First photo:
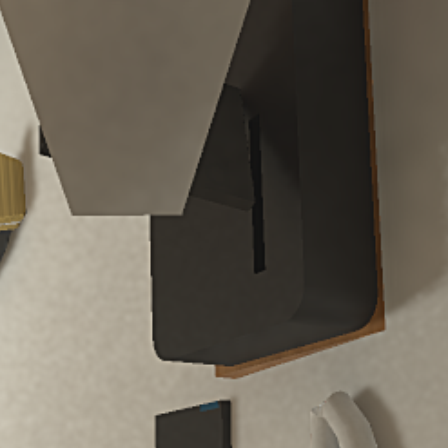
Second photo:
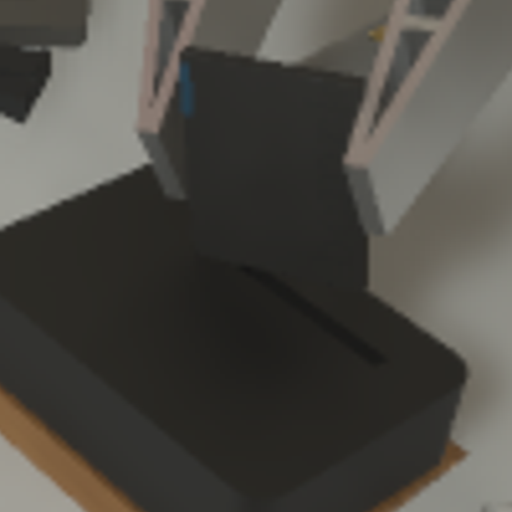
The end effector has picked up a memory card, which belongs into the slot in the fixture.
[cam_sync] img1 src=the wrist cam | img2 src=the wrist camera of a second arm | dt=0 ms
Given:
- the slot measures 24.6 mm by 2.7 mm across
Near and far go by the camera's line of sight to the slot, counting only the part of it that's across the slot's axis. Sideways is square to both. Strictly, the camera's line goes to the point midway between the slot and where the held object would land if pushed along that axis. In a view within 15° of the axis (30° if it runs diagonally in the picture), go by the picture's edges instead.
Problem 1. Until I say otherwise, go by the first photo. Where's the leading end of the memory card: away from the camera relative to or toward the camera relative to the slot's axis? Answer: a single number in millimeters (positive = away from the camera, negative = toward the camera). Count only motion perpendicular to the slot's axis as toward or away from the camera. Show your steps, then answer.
The first photo: leading end at [244, 147], slot at [256, 193]
The second photo: leading end at [280, 269], slot at [311, 311]
Let g be the gap along the axis, d the offset away from the first photo's camera, and s the offset downward in the first photo
s ≈ -6.1 mm
In the first photo it looks 3.4 mm out along the axis: 0.81 g + 0.58 d + 0.02 s = 3.4
In the second photo it looks -5.2 mm across the axis (right is positive): -0.88 d + 0.47 s = -5.2
Solving: g = 2.4 mm, d = 2.7 mm
So: 2.7

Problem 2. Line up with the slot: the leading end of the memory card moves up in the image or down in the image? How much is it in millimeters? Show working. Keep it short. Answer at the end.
Leading end at [244, 147], slot at [256, 193]
Gap along the axis ≈ 2.4 mm
Pushed straight in, it lands at [257, 150]
Its miss has a component of 42.1 px up in the image
Scale that way ≈ 6.87 px/mm
Offset = 42.1 / 6.87 = 6.1 mm
So: Down, 6.1 mm

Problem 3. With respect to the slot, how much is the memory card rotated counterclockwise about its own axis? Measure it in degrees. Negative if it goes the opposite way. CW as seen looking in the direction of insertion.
21

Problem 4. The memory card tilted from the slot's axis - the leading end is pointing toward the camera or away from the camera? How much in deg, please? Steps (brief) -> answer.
If it were straight, the memory card would be seen about 56° from end-on
It's seen about 67° from end-on
Its rear end leans 67 - 56 = 11° away from the camera, so its leading end points toward the camera
So: Toward, 11°

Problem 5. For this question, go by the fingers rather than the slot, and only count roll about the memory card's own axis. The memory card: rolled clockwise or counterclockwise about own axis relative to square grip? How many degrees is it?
Clockwise, 1°

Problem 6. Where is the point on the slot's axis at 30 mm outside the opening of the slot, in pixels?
[80, 156]

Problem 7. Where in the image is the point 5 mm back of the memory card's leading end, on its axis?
[215, 139]

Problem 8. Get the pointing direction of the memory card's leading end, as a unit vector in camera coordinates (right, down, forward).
[0.93, 0.15, 0.35]

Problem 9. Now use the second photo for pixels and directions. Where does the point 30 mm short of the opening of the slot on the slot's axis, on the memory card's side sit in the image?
[354, 121]

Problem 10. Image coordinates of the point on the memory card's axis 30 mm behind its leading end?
[271, 78]

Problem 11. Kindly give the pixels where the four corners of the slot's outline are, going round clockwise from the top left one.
[237, 266], [251, 259], [388, 359], [374, 367]

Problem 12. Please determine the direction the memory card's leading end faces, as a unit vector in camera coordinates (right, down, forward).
[0.10, 0.81, 0.57]

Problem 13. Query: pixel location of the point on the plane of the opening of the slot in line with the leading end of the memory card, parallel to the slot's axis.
[277, 283]

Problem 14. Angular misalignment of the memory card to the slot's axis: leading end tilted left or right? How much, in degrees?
Right, 11°

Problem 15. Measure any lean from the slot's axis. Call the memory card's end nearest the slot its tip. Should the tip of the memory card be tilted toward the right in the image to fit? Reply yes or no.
no

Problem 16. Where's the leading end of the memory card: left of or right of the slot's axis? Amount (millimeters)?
Left, 5.1 mm

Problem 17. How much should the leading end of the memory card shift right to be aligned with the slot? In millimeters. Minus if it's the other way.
5.1
